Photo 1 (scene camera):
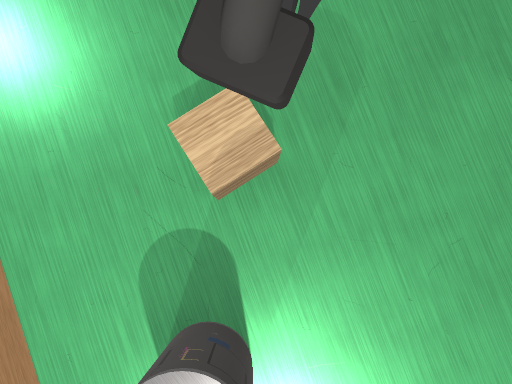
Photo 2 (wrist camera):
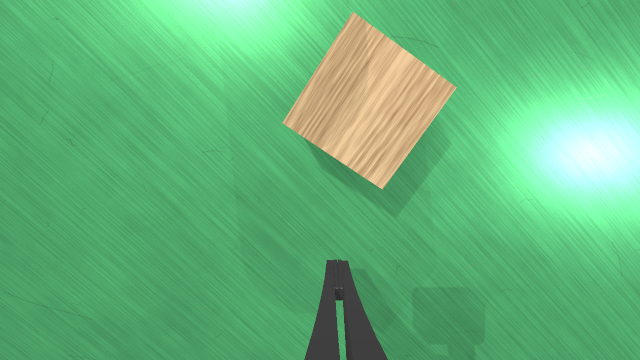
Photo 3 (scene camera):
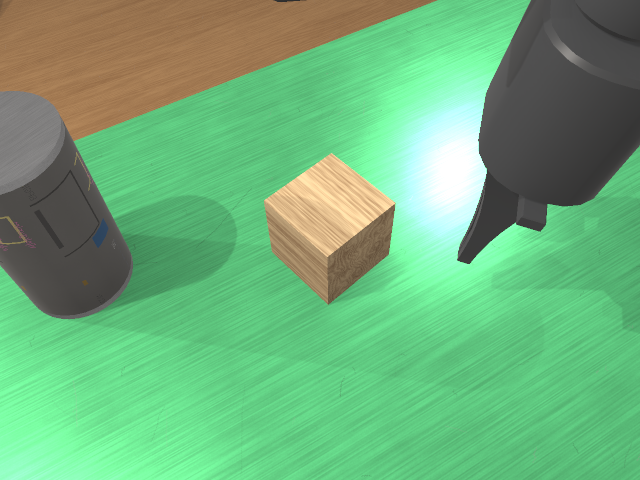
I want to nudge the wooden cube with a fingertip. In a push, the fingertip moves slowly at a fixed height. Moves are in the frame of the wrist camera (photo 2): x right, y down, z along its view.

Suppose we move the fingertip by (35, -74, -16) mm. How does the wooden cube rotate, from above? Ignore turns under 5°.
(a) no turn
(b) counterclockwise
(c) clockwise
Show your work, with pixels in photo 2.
The push goes from (336, 264) to (412, 114).
In photo 2, it goes mostly up.
The center of mass is at (361, 105).
The push's line passes right of the center of mass.
Pushing up, right of the center of mass, turns it counterclockwise.
Answer: b
